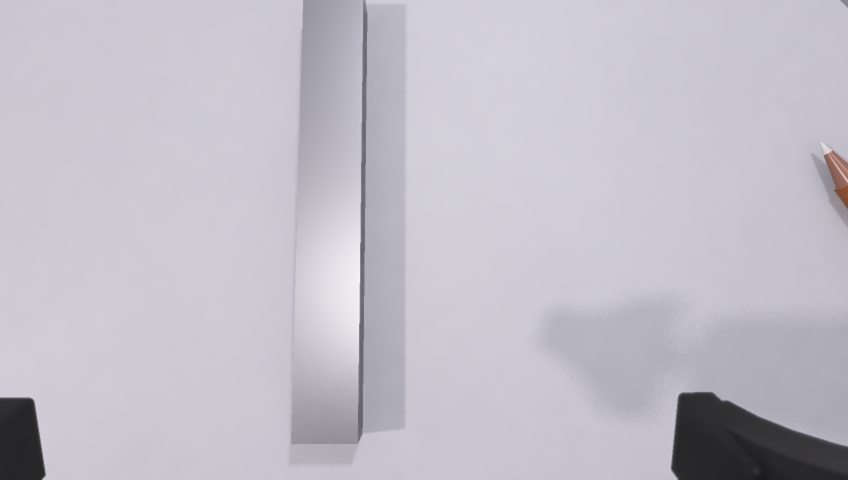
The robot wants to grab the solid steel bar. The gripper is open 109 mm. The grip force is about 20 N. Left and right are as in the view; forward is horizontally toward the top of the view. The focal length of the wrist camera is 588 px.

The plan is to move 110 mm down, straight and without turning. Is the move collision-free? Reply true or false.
true

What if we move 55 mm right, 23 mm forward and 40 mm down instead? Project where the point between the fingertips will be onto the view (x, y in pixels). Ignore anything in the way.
(599, 307)

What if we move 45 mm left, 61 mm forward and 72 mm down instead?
(240, 184)

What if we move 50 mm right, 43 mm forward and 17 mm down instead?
(604, 207)

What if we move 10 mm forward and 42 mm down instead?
(376, 360)
